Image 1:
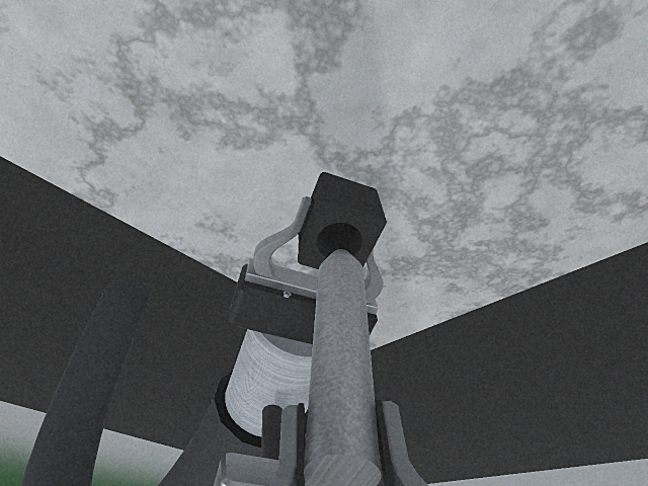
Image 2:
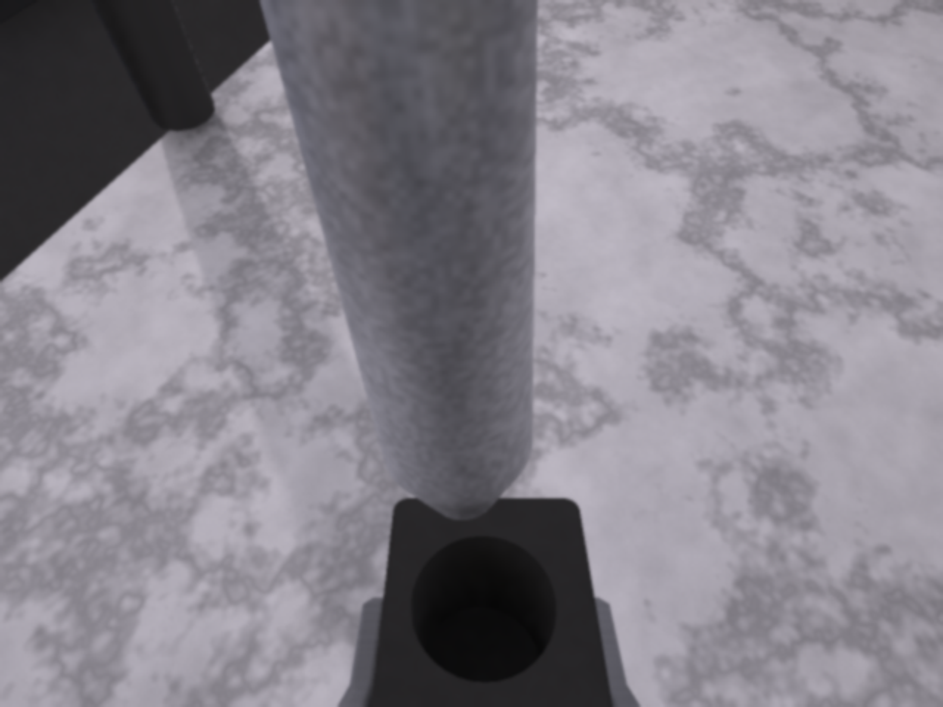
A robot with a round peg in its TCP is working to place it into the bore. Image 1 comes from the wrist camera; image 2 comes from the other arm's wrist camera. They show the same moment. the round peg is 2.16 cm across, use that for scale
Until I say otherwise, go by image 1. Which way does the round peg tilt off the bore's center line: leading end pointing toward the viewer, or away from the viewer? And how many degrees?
away, 2°
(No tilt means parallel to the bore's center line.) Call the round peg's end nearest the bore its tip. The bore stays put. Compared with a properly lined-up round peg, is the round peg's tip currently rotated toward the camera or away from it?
The tip is rotated 2° away from the camera.
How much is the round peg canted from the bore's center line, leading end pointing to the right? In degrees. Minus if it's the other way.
3
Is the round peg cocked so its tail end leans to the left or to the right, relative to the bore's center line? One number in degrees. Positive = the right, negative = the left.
-3
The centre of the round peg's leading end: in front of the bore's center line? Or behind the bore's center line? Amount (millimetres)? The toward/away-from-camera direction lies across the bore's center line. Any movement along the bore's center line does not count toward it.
in front, 7.4 mm
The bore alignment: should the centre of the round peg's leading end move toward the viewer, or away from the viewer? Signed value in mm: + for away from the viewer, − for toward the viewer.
7.4
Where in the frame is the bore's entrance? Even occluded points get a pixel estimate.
[339, 242]
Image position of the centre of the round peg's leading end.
[340, 257]
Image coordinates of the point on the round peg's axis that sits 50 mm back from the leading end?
[341, 330]
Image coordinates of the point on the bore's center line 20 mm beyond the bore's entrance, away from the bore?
[341, 263]
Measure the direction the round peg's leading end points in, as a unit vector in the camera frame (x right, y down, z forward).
[0.04, -0.53, 0.85]
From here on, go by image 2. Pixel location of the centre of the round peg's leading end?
[463, 491]
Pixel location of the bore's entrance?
[483, 602]
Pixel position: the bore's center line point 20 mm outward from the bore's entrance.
[485, 544]
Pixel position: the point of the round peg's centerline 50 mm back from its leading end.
[428, 205]
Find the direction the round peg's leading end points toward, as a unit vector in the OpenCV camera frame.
[0.07, 0.75, 0.66]
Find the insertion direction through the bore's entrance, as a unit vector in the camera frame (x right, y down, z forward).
[0.00, 0.75, 0.66]
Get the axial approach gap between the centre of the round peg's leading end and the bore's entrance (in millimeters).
24.8 mm
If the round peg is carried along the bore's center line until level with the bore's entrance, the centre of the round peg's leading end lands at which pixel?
[464, 567]
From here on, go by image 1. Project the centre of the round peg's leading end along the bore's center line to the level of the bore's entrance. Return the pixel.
[338, 231]
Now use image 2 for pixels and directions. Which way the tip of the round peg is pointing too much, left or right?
It points too much to the right.
